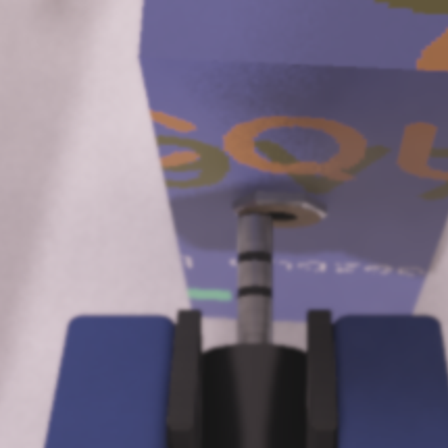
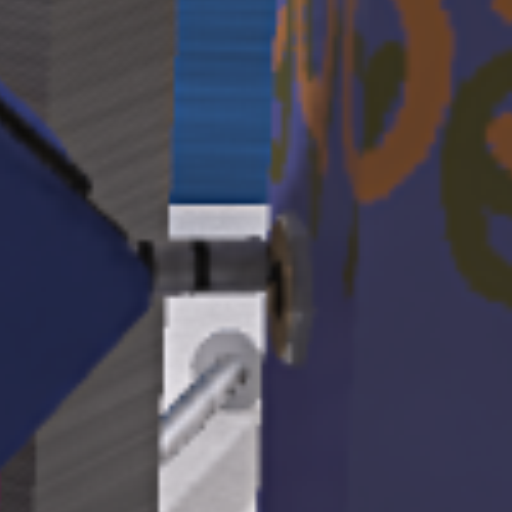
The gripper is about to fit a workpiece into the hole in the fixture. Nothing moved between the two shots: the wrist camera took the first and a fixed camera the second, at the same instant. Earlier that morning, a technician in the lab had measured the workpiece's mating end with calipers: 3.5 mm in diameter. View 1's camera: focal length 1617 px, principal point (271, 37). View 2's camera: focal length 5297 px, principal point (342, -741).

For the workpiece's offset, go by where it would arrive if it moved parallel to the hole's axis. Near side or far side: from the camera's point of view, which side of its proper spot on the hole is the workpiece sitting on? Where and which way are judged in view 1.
Near side

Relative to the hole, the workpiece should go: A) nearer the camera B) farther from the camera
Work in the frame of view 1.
B

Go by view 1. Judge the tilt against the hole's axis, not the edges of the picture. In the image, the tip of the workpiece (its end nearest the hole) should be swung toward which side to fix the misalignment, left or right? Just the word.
right

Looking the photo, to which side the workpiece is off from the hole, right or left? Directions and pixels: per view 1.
Left

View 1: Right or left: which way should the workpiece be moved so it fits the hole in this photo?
right

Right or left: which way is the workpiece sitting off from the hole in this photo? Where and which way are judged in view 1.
left
